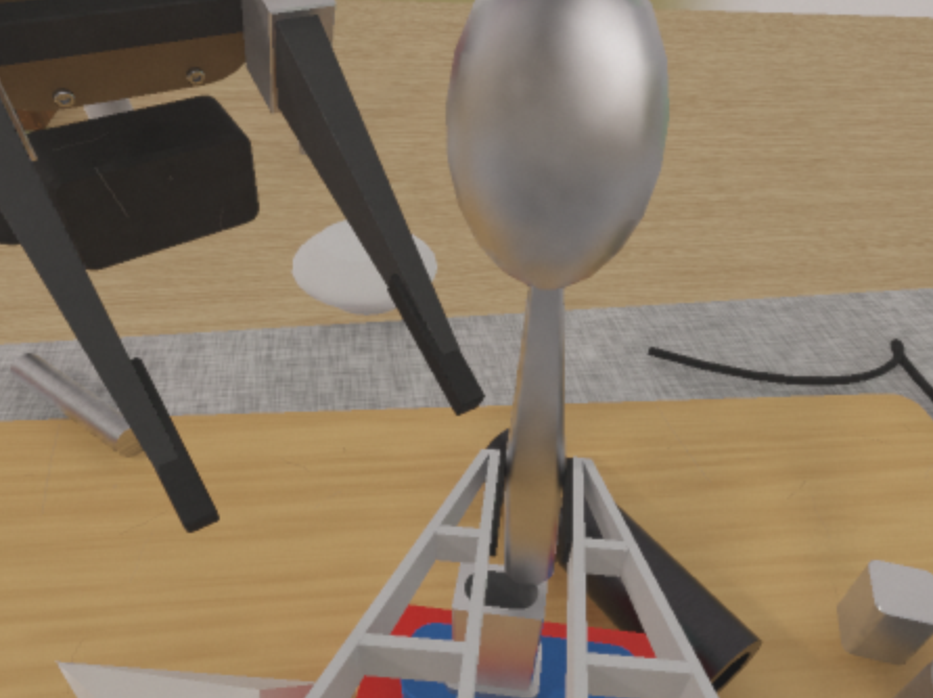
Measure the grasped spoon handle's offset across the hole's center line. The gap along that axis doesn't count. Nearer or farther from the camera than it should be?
farther

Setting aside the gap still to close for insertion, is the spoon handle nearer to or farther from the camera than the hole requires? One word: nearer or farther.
farther

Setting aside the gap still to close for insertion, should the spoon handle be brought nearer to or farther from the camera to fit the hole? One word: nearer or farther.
nearer

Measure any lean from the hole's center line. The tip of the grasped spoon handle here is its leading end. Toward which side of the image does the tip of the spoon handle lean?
Right

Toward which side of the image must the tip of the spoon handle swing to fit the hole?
Left

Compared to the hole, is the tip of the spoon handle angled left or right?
Right.

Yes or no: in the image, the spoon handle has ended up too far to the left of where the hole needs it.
No
